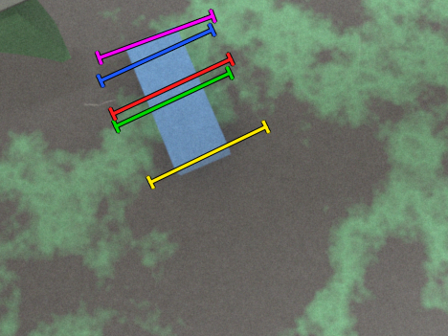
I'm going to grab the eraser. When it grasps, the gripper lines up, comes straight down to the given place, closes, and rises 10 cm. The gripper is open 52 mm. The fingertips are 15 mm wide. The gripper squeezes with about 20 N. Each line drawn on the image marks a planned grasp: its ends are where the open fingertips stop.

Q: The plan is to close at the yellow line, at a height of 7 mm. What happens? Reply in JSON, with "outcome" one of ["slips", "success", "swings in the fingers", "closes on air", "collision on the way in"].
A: {"outcome": "success"}
